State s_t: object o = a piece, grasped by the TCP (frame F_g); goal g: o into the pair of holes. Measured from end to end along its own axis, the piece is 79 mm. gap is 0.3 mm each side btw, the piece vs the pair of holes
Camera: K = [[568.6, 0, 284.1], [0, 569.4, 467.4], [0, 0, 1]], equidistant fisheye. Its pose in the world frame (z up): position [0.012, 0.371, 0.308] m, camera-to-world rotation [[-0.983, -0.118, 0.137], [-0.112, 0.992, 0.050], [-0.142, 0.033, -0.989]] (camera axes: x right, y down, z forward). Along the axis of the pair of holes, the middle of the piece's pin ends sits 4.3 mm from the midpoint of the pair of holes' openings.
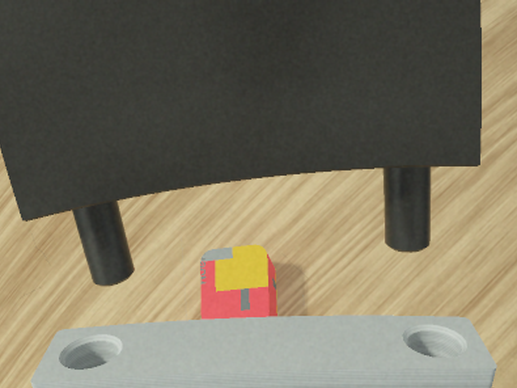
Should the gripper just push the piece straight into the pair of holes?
Not yet. Tilt the piece's tail end 6° right, pivoting on its tip. Move the piece 18.1 mm toward the camera. Then push it straight in.
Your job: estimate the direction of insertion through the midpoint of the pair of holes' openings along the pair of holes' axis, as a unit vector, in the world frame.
[0.00, 0.75, -0.66]
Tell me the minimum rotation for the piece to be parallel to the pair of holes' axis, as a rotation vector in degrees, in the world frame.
[2, -3, -4]
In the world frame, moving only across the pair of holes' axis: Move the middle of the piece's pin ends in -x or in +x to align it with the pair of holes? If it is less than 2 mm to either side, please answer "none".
-x
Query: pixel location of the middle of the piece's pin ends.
(257, 257)
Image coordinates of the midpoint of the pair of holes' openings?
(262, 341)
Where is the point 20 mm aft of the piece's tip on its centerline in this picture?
(239, 129)
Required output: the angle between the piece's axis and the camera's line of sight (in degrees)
67
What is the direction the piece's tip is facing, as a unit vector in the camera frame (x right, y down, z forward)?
[0.10, 0.71, 0.69]
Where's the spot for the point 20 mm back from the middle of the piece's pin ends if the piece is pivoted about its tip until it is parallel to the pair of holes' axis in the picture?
(253, 128)
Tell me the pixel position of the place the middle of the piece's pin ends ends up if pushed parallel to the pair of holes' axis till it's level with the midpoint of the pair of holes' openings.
(258, 283)
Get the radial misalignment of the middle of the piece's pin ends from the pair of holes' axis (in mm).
18.1
